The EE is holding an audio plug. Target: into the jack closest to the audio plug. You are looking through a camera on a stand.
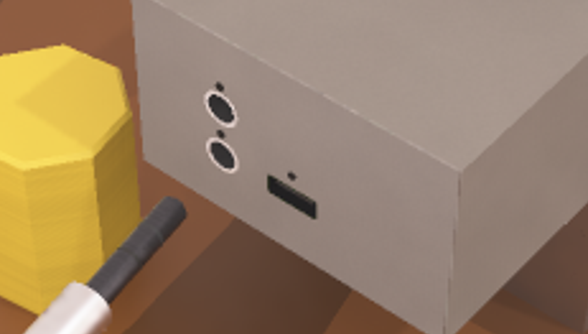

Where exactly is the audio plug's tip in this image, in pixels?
(176, 205)
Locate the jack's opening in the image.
(222, 155)
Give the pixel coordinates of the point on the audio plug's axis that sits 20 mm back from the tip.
(119, 270)
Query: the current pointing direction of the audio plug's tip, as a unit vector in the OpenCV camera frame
[0.59, -0.67, 0.46]
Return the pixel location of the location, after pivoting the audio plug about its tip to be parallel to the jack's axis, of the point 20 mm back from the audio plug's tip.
(110, 262)
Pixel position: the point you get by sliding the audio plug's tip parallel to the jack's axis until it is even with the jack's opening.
(233, 156)
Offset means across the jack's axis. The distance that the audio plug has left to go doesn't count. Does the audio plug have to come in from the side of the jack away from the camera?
No
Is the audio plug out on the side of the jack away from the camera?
No
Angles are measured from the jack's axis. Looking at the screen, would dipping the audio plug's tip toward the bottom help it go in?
Yes
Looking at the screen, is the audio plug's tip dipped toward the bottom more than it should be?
No
